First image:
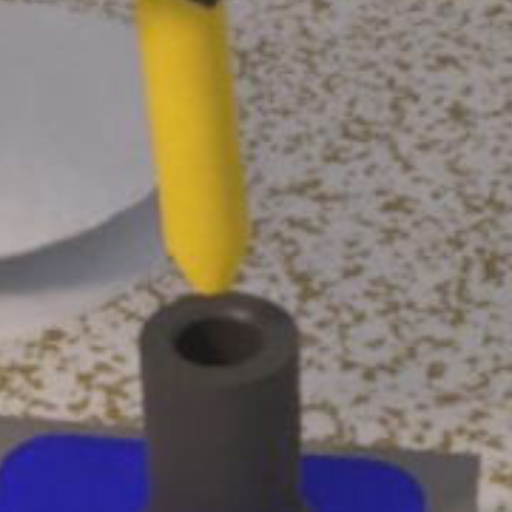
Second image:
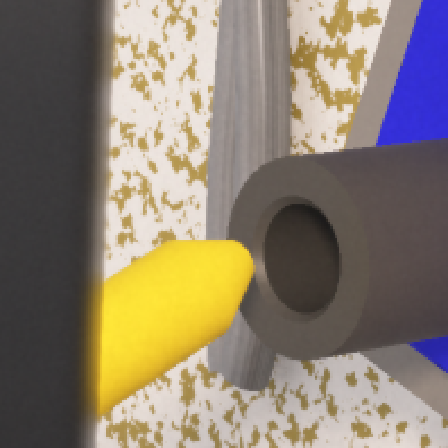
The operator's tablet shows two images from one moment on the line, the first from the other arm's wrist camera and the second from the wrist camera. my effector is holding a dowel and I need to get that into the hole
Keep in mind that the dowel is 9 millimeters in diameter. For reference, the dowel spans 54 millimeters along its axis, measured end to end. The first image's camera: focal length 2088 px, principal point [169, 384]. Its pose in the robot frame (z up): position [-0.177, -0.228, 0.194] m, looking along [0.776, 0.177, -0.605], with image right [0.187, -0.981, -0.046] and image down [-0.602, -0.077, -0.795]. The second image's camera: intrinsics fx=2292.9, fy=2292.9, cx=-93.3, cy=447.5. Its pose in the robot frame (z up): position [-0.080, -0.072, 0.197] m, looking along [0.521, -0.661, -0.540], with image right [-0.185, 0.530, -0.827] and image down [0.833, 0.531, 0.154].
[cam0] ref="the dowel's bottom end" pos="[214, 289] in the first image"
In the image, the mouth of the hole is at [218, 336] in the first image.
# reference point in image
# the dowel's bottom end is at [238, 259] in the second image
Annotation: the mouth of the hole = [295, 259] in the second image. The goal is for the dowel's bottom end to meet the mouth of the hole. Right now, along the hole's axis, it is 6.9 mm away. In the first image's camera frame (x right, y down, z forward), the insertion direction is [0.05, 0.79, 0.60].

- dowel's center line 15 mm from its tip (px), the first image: [197, 149]

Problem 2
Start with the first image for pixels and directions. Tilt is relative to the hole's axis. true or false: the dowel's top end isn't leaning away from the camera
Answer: false

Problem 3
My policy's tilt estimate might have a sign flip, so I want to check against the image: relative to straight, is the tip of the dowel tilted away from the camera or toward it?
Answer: The tip is tilted toward the camera.
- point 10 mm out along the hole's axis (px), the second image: [206, 272]
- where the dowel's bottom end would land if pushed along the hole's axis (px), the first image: [216, 341]

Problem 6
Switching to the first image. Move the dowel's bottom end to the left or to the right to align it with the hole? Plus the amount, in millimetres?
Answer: 0.3 mm right
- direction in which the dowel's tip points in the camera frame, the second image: [0.76, -0.49, 0.43]
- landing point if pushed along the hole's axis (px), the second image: [299, 250]
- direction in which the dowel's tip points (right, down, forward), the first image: [0.12, 0.95, 0.29]
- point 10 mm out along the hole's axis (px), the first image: [215, 260]

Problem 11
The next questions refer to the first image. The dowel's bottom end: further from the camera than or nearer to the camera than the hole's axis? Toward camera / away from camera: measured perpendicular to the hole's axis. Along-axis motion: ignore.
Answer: nearer

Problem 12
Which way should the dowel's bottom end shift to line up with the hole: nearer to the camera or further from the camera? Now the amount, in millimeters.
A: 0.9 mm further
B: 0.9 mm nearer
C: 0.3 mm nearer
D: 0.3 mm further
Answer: A

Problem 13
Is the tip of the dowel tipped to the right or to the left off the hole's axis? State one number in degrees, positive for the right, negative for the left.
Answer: 4

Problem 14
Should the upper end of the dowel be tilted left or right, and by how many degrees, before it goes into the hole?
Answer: Right, 4 degrees
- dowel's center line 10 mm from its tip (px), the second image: [153, 314]
